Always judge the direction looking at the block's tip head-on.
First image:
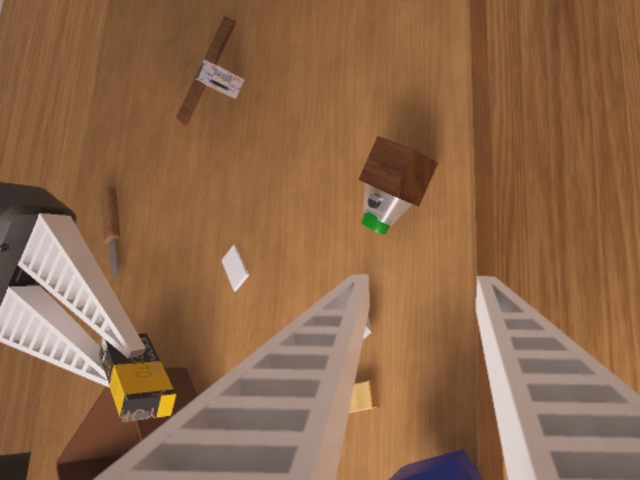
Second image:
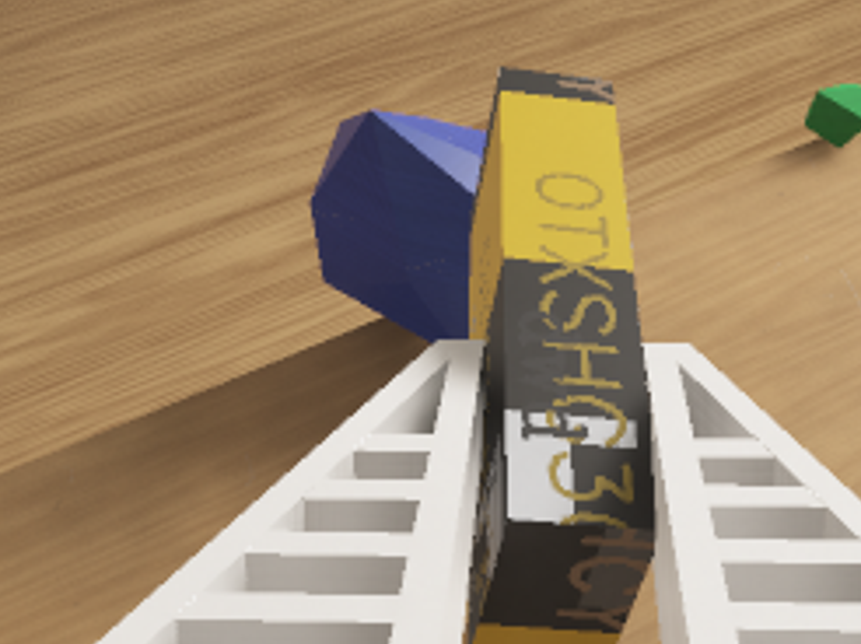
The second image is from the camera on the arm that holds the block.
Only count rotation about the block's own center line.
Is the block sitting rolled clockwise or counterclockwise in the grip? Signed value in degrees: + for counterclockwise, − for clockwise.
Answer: 10

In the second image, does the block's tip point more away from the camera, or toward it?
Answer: away

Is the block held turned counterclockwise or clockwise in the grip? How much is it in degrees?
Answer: counterclockwise, 10°
